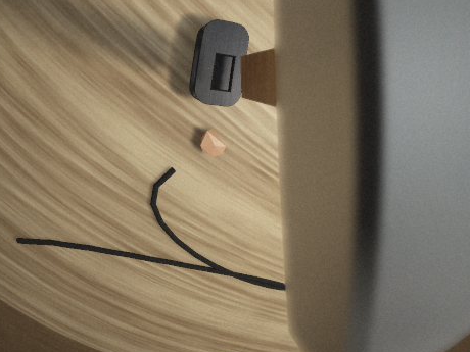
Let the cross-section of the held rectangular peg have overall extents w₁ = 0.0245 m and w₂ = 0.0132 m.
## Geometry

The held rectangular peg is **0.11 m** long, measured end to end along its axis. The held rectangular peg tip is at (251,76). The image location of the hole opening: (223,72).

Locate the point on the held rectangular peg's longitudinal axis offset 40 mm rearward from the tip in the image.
(273,76)

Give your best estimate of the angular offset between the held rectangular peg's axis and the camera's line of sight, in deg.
15°

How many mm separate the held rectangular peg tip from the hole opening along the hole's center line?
Unclear when looking along the axis: roughly 43 to 67 mm. A side view would help.

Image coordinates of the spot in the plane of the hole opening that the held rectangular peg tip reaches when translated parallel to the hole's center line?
(230,74)

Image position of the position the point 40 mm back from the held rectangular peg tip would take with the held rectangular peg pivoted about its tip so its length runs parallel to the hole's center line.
(279,79)

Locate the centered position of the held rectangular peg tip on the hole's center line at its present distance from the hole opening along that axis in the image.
(242,73)

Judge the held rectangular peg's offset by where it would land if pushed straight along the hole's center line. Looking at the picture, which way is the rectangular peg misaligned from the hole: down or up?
Down

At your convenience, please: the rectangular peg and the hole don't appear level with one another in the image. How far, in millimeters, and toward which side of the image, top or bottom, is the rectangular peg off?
Toward the bottom, 1 mm

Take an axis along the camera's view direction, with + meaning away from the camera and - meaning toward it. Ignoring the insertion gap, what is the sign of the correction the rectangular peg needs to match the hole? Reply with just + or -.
-

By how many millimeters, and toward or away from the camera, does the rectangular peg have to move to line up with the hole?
6 mm toward the camera.

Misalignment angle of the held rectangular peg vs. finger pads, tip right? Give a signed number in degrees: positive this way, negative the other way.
0

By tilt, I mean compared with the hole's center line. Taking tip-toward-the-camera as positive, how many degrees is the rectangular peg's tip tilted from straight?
-4 degrees

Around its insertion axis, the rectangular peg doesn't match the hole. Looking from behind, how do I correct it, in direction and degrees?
Clockwise by 10°

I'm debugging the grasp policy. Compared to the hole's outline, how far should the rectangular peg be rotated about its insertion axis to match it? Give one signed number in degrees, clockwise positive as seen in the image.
10°

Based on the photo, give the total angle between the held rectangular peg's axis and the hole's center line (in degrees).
4°
